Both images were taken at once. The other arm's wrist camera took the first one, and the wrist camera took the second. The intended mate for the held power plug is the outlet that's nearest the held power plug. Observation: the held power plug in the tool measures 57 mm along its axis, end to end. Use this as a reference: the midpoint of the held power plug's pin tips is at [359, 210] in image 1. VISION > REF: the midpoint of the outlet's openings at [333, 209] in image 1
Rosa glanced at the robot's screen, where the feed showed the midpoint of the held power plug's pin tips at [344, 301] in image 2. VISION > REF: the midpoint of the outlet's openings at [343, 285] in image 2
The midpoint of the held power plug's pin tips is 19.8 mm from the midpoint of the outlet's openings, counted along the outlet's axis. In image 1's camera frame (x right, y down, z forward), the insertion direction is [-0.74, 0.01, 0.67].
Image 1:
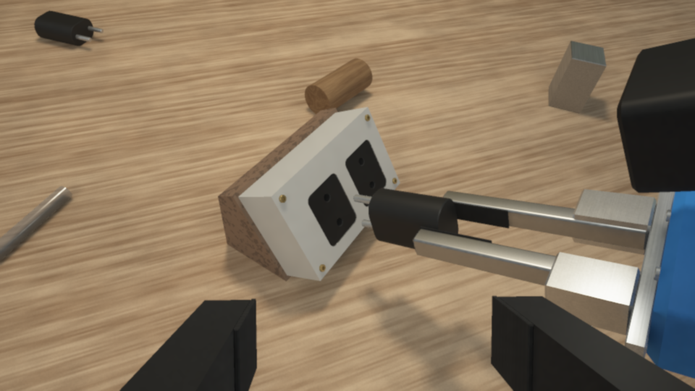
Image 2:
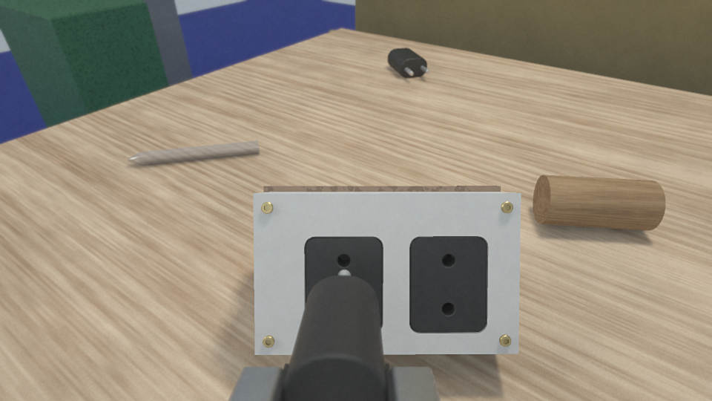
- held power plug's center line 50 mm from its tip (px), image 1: [436, 225]
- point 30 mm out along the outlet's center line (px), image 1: [371, 210]
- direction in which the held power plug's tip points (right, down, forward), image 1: [-0.80, -0.14, 0.59]
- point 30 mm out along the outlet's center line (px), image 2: [341, 308]
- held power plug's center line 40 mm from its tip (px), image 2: [339, 374]
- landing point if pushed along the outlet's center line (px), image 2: [346, 287]
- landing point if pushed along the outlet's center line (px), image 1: [335, 210]
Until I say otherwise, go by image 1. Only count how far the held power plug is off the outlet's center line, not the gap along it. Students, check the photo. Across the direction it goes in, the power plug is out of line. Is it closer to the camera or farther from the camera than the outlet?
Farther
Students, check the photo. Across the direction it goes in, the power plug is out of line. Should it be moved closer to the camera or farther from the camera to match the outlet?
Closer
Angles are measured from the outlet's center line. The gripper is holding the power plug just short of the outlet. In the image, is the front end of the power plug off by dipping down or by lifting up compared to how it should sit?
up
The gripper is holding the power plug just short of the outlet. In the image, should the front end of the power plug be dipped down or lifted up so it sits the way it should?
down
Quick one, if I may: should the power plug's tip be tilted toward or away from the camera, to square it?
Away
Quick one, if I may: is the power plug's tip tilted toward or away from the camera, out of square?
Toward
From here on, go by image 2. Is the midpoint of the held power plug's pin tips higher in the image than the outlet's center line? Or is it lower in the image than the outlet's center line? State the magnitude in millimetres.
lower, 1 mm
